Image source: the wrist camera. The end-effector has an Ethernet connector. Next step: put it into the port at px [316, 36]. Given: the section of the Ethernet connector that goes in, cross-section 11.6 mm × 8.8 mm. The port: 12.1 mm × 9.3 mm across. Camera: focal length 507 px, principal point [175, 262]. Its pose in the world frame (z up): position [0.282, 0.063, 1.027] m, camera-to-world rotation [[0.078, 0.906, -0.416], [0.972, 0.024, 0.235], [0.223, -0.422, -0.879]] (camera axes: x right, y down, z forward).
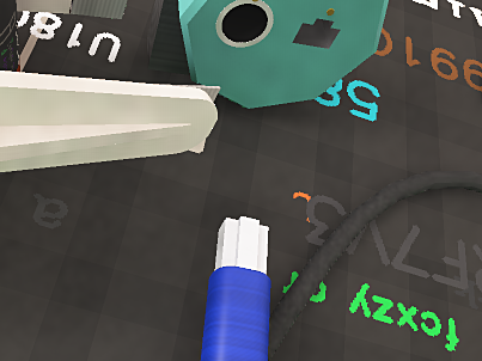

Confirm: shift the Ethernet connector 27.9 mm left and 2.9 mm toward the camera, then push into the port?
No. That move goes the wrong way. Tilt the Ethernet connector's back end 8° right and 4° away from the camera, pivoting on its tip. Shift the Ethernet connector 27.9 mm right and 2.9 mm toward the camera. Then push it straight in.
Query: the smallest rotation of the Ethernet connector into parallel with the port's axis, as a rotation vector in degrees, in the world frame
[0, 0, 9]
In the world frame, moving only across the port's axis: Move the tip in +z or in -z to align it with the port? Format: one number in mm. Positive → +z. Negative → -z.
16.3
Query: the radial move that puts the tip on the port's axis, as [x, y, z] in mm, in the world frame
[0.9, 22.9, 16.3]
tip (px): [243, 227]
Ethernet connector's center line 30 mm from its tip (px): [235, 334]
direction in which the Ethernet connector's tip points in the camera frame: [0.12, -0.89, 0.45]
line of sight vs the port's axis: 44°
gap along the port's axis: 57.9 mm
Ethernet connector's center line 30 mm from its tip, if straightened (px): [255, 336]
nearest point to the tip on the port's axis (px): [352, 203]
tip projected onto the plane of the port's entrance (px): [225, 66]
